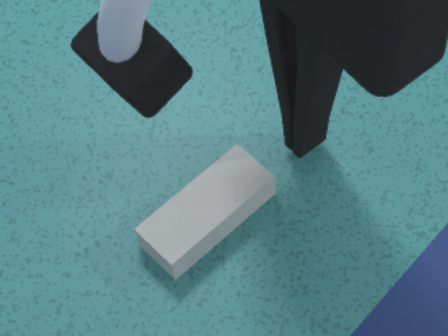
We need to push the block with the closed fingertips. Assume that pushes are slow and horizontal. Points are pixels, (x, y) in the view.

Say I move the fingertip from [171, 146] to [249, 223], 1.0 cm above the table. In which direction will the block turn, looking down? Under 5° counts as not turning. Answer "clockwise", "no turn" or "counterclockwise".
clockwise
